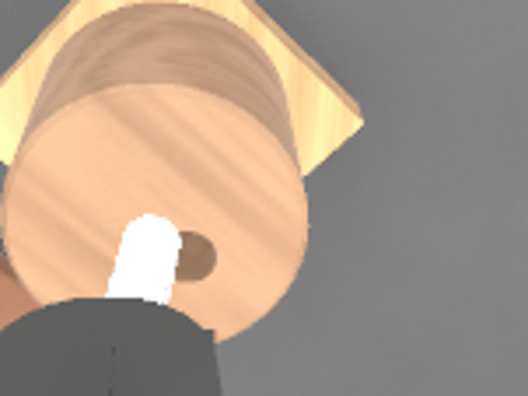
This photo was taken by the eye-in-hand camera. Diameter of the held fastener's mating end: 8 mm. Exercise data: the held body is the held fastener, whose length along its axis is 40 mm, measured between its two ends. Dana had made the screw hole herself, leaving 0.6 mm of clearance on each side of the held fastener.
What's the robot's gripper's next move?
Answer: Swing the held fastener's tail end 5° right and 4° towards the camera, pivoting on its tip. Move the held fastener 5 mm right and 9 mm away from the camera. Then slide it straight in.
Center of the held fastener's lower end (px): [152, 238]
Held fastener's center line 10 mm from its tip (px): [142, 280]
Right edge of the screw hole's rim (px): [217, 259]
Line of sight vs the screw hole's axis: 31°
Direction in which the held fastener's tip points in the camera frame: [0.10, -0.57, 0.82]
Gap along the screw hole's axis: 10 mm
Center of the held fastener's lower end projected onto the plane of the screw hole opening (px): [155, 202]
